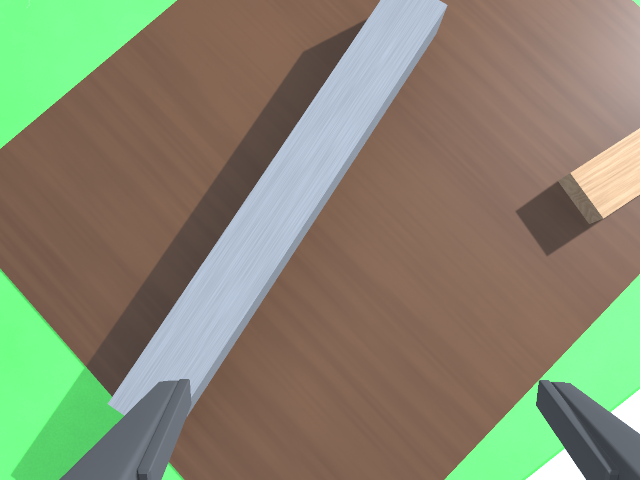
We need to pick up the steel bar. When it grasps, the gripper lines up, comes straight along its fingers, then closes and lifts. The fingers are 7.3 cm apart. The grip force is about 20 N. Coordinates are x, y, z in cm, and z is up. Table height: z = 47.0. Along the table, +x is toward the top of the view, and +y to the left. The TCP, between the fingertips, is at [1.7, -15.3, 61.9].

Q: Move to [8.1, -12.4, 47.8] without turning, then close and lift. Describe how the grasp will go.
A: It swings in the fingers, since they grip too far from its center of mass.

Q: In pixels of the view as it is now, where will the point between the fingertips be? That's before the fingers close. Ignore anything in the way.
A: [276, 223]

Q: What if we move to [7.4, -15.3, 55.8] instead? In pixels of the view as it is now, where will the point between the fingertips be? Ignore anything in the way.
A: [346, 198]

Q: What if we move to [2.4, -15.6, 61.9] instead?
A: [381, 360]

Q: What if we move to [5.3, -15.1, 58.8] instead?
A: [348, 244]

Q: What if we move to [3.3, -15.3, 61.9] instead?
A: [363, 317]
